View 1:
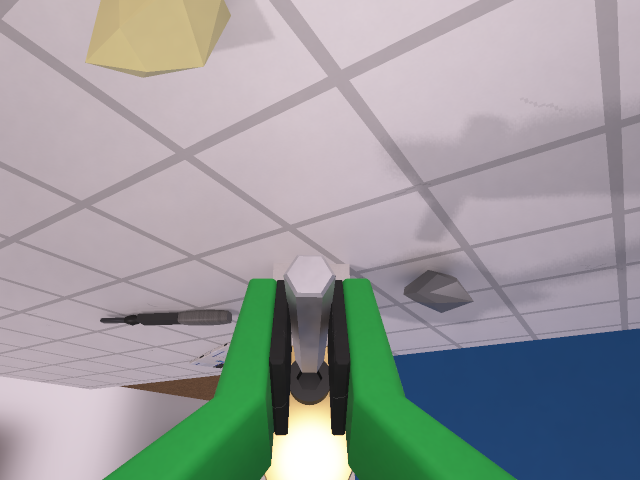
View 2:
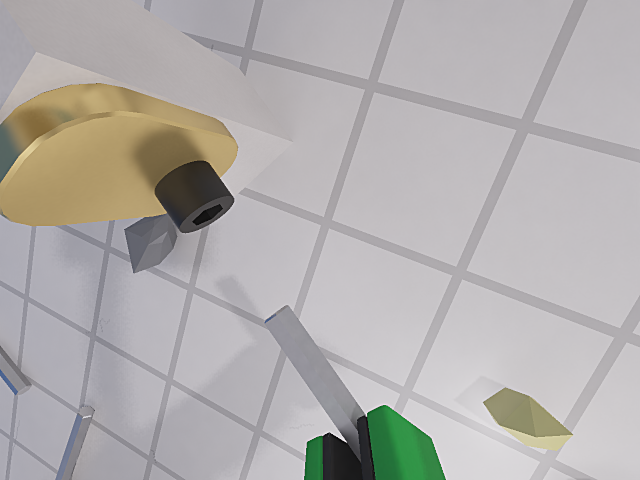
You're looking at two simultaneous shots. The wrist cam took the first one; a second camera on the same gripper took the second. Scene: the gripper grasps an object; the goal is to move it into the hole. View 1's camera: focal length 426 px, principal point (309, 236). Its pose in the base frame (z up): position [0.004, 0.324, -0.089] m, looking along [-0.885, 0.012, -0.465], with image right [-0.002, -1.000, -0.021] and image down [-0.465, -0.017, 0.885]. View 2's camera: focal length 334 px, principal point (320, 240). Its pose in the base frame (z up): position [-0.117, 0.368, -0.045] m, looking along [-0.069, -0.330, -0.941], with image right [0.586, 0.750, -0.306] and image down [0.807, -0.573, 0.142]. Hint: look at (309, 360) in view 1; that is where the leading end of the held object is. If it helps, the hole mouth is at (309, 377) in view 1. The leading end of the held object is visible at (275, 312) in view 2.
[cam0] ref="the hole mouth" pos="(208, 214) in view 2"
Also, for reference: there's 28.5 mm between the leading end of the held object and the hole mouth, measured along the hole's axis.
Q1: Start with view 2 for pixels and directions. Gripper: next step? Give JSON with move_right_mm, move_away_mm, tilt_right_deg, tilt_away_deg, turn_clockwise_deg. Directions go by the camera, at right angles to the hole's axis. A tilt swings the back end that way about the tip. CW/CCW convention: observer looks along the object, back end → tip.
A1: {"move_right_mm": 0.2, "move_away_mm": 0.0, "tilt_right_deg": 0, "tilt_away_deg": 0, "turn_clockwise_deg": 0}
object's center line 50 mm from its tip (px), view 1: (309, 298)
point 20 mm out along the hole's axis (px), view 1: (309, 365)
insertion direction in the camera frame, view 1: [0.00, 0.47, 0.89]
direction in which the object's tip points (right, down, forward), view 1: [0.00, 0.47, 0.88]
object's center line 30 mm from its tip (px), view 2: (351, 420)
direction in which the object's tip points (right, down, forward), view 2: [-0.58, -0.81, 0.07]
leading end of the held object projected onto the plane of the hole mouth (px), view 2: (207, 215)
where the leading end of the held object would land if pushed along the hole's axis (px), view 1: (309, 377)
